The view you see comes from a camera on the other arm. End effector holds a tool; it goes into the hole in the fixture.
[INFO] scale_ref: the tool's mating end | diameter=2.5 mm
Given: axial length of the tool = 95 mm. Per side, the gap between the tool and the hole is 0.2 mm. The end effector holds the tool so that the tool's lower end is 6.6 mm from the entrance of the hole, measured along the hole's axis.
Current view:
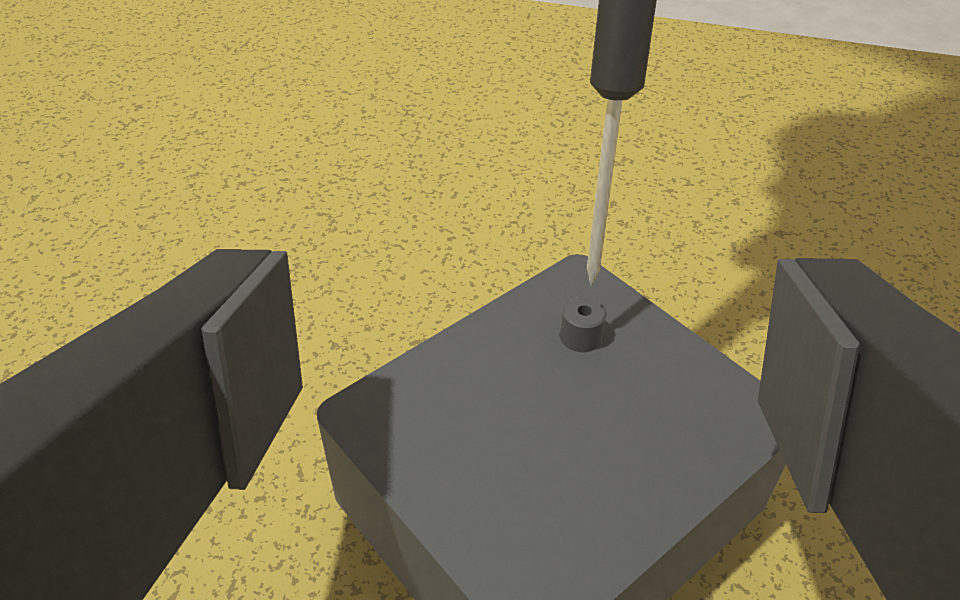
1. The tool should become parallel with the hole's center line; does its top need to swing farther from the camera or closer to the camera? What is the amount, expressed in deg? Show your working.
If it were straight, the tool would be seen about 47° from end-on
It's seen about 62° from end-on
Its top leans 62 - 47 = 15° farther from the camera, so its tip points closer to the camera
Answer: 15° closer
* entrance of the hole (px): [584, 310]
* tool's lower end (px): [591, 285]
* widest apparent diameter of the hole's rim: 15 px
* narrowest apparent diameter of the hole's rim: 10 px
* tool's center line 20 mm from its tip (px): [604, 183]
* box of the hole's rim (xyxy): [577, 305, 591, 315]
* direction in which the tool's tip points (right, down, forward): [-0.04, 0.87, 0.50]
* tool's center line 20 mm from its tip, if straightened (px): [603, 199]
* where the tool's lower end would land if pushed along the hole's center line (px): [587, 310]
